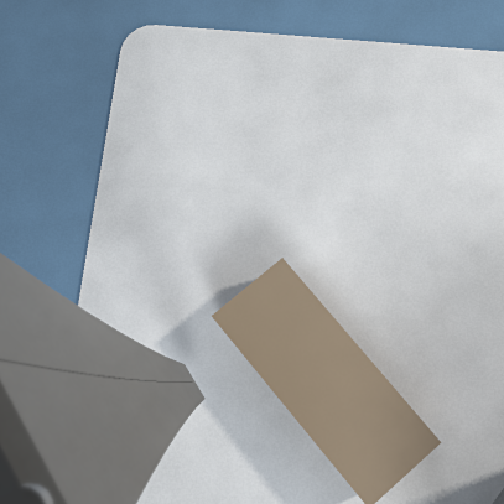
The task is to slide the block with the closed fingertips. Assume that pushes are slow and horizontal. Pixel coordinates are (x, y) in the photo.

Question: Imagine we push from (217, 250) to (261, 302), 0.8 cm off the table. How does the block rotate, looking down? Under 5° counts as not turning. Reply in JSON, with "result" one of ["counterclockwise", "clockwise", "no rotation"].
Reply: {"result": "no rotation"}
